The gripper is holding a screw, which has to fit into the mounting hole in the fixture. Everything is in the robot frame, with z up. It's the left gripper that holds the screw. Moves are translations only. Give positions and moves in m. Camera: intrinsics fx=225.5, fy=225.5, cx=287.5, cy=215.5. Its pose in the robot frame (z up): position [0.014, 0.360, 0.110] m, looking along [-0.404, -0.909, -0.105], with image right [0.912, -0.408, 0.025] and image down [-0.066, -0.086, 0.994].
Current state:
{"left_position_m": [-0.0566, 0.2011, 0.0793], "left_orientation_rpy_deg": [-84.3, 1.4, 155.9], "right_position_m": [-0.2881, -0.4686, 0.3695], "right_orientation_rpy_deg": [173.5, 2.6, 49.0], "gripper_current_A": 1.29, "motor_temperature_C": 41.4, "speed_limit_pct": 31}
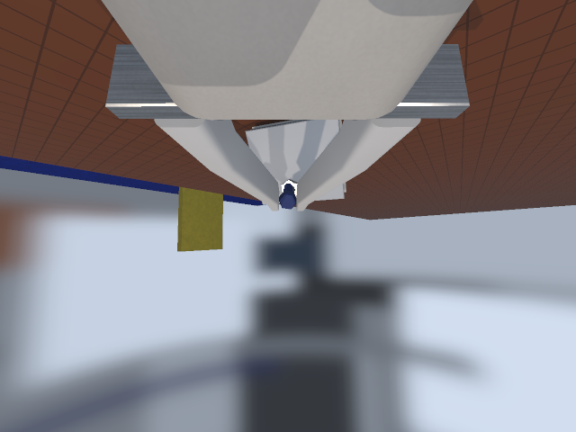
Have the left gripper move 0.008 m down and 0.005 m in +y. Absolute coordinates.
[-0.0566, 0.2061, 0.0713]
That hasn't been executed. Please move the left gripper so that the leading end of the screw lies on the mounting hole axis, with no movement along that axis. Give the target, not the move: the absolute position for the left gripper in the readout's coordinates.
[-0.0585, 0.1982, 0.0842]
